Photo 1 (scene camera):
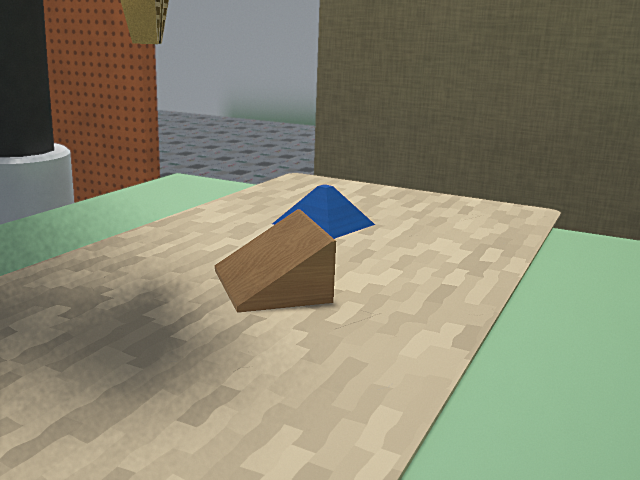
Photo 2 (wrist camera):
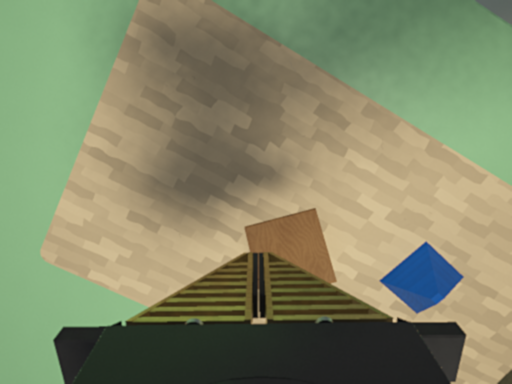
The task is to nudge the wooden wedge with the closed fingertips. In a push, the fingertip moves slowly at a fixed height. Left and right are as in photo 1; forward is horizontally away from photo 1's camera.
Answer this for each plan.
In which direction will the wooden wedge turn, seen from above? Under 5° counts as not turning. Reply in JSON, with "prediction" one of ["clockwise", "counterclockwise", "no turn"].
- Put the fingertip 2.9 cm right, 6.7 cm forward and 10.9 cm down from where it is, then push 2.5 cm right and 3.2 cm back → {"prediction": "no turn"}
